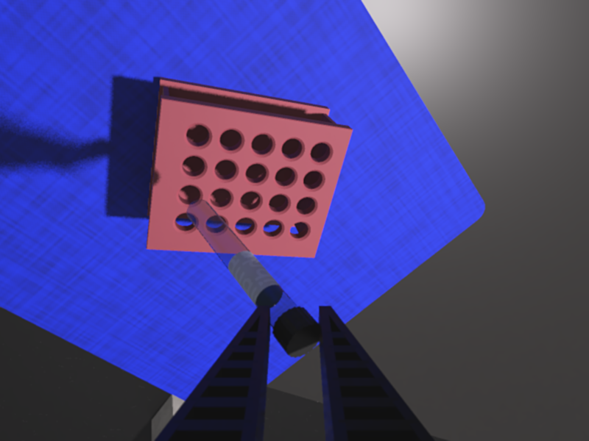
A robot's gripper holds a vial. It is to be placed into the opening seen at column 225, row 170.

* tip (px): [197, 209]
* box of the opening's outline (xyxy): [214, 160, 236, 180]
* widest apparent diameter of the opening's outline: 22 px
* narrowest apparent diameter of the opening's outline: 20 px
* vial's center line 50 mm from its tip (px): [242, 264]
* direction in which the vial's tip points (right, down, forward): [-0.53, -0.49, 0.69]
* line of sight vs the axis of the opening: 25°
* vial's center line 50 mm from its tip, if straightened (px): [207, 266]
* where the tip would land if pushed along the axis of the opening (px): [191, 173]
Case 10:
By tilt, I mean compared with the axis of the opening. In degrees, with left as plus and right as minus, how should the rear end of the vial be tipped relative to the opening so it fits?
+17°
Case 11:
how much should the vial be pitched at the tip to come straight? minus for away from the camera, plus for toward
-7°
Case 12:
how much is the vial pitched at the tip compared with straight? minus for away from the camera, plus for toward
+7°
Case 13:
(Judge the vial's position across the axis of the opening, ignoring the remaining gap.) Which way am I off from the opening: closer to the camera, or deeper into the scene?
Closer to the camera.
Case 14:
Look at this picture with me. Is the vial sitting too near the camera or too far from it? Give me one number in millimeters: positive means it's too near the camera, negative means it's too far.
+3.2 mm
